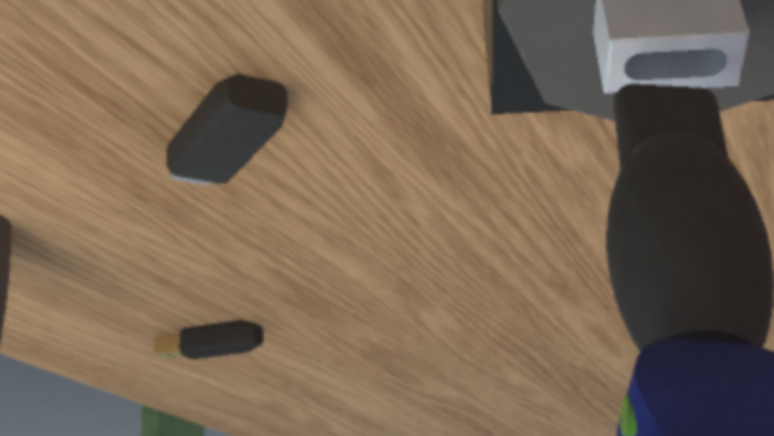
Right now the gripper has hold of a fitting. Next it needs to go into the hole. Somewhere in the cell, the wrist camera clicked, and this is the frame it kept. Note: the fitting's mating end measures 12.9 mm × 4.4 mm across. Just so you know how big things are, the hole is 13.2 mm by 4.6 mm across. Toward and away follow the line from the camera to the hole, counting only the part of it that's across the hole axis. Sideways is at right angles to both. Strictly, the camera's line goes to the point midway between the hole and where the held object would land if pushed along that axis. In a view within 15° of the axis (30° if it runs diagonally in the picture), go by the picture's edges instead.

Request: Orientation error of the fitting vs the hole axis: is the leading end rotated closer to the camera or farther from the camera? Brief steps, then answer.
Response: If it were straight, the fitting would be seen about 42° from end-on
It's seen about 39° from end-on
Its rear end leans 42 - 39 = 3° closer to the camera, so its leading end points farther from the camera
=> farther
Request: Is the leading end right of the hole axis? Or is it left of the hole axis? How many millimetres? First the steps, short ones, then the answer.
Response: Leading end at (664, 98), hole at (675, 64)
Gap along the axis ≈ 6.5 mm
Pushed straight in, it lands at (656, 65)
Its miss has a component of 18.2 px left
Scale that way ≈ 8.08 px/mm
Offset = 18.2 / 8.08 = 2.3 mm
=> left, 2.3 mm
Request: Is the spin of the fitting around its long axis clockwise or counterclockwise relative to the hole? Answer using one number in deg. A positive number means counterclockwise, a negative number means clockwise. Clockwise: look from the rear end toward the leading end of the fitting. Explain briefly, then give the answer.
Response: Across its leading end, its midline runs from (615, 95) to (713, 101)
Matched to the hole, that would run from (615, 99) to (713, 97)
So it's rolled about 5° clockwise
=> -5
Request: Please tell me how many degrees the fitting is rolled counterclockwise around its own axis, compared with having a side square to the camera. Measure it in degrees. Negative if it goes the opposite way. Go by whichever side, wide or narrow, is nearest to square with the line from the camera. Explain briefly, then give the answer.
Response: Across its leading end, its midline runs from (615, 95) to (713, 101)
Square to the camera, that would run from (615, 107) to (714, 89)
So it's rolled about 18° clockwise
=> -18
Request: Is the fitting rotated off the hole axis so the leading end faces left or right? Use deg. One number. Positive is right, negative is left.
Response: 3
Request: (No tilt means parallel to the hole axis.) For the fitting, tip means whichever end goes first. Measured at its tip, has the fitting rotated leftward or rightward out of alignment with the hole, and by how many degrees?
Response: Rightward, 3°
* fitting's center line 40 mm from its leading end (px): (700, 338)
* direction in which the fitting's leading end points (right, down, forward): [0.10, -0.72, 0.69]
